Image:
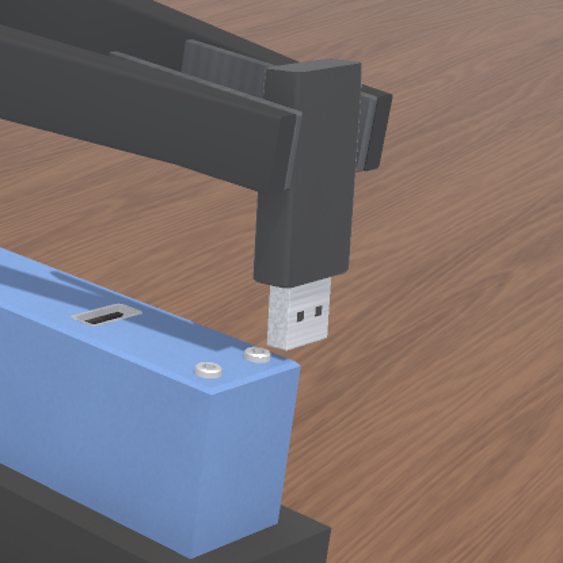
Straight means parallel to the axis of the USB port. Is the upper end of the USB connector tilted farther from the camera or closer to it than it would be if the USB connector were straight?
farther
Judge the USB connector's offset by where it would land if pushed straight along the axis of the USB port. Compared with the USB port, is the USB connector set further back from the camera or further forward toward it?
Further forward
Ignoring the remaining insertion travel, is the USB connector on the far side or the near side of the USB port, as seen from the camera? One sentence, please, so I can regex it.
It is on the near side.
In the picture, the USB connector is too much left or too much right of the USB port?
Too much right
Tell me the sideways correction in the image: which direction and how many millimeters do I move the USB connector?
Left, 34.5 mm
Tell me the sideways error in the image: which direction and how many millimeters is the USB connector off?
Right, 34.5 mm
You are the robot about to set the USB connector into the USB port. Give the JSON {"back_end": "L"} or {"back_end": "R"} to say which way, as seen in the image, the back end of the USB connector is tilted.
{"back_end": "L"}
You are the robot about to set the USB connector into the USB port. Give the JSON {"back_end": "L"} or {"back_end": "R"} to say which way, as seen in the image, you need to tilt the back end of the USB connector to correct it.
{"back_end": "R"}
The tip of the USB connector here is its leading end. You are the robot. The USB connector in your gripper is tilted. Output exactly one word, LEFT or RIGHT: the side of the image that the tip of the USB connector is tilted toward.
RIGHT
